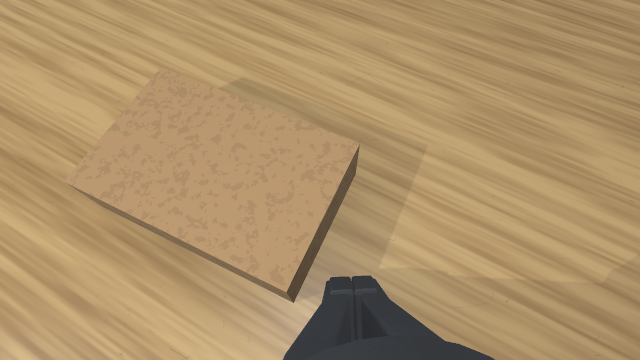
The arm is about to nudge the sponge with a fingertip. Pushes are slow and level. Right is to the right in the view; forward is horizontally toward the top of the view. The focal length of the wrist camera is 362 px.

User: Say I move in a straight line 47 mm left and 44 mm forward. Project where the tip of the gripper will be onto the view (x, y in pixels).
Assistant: [248, 204]

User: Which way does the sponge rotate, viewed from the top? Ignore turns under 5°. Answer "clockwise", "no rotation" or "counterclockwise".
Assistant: no rotation
